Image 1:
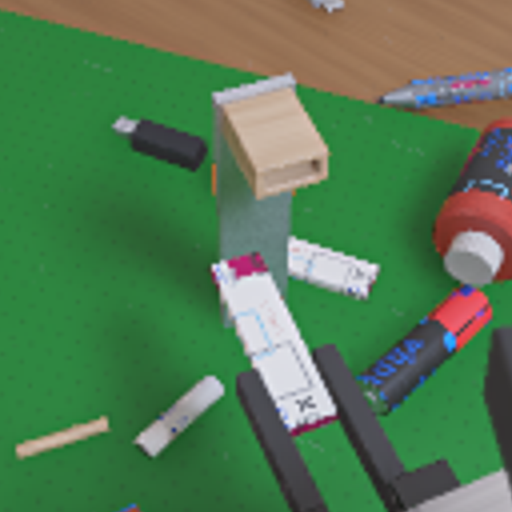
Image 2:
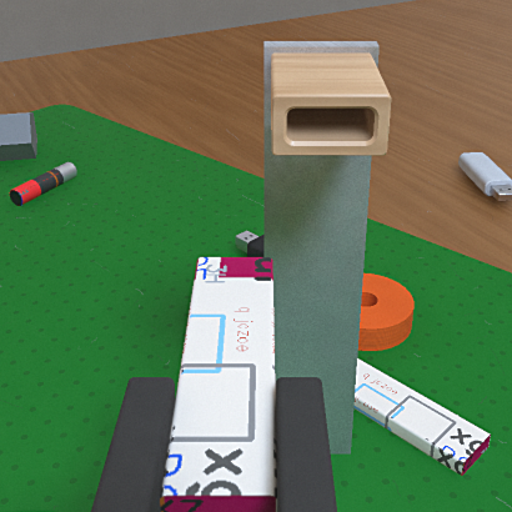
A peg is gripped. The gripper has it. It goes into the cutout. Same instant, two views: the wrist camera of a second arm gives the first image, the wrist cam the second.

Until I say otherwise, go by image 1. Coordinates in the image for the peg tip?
(235, 263)
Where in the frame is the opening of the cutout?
(292, 176)
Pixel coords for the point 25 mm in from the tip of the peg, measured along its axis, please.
(260, 318)
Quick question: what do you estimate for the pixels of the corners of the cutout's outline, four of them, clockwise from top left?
(265, 176), (320, 160), (318, 175), (265, 191)
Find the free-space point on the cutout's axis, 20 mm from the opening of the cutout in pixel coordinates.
(316, 219)
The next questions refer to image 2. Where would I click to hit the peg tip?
(235, 268)
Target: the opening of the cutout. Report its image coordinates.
(330, 126)
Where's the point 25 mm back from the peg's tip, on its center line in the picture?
(230, 333)
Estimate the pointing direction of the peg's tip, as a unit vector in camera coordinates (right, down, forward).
[0.00, -0.44, 0.90]
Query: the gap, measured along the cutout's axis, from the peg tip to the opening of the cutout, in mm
2.2
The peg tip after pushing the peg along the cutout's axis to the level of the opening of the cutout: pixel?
(235, 264)
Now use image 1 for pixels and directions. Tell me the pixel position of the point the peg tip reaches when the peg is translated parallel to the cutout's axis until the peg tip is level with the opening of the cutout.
(232, 259)
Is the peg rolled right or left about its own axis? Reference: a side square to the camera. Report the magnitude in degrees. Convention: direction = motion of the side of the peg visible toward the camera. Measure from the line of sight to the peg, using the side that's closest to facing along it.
Unclear from this view: probably between 5 deg right and 34 deg right. I'd look again from closer, or from another side.
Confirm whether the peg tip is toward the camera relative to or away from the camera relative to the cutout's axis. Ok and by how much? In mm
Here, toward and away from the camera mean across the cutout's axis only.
28.3 mm away
